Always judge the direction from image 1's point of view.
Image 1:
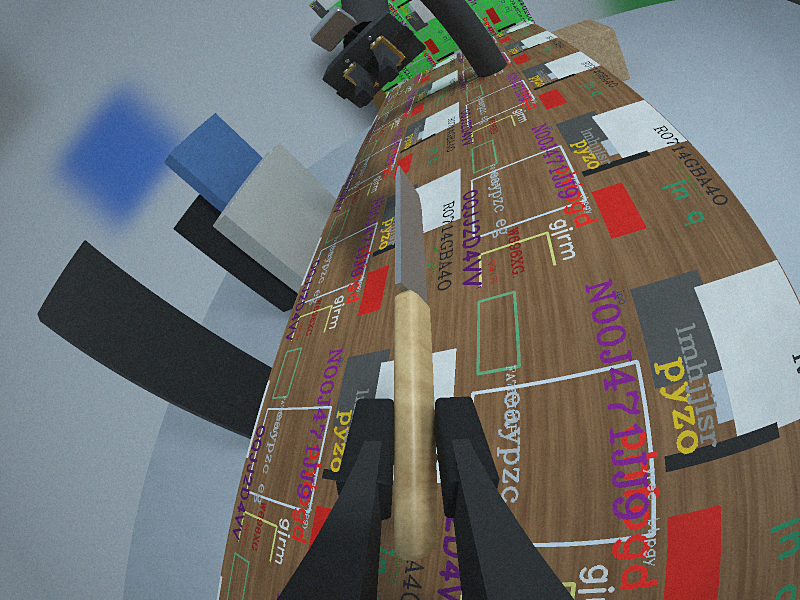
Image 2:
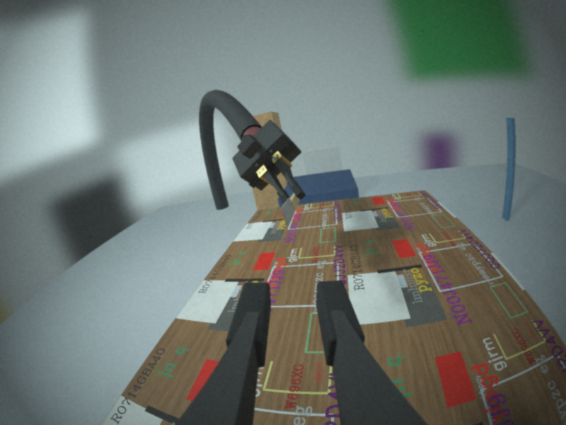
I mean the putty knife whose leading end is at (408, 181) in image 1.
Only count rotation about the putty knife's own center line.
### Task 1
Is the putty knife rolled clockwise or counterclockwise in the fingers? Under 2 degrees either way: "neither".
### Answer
counterclockwise
